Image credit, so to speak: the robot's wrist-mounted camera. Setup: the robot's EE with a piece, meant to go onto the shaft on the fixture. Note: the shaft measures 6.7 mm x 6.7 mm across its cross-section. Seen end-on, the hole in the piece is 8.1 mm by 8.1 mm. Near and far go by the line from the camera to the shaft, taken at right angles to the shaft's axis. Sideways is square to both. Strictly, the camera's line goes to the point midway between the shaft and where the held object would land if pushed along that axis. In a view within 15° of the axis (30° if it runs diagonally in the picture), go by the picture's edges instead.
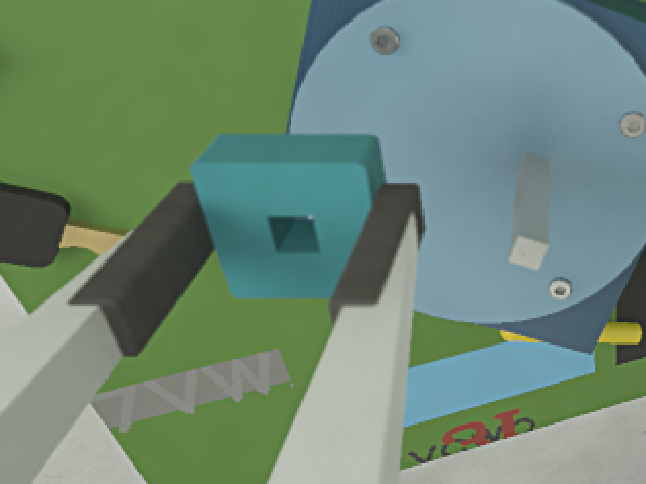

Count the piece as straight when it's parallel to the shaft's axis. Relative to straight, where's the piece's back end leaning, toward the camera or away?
It's leaning away from the camera.
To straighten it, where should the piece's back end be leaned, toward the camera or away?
It should be leaned toward the camera.
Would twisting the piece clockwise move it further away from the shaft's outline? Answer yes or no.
No
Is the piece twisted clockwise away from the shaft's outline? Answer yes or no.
No
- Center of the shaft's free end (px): (528, 253)
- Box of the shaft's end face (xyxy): [508, 235, 548, 270]
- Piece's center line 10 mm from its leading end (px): (296, 232)
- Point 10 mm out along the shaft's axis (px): (526, 281)
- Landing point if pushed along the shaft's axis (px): (317, 195)
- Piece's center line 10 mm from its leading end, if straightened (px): (296, 229)
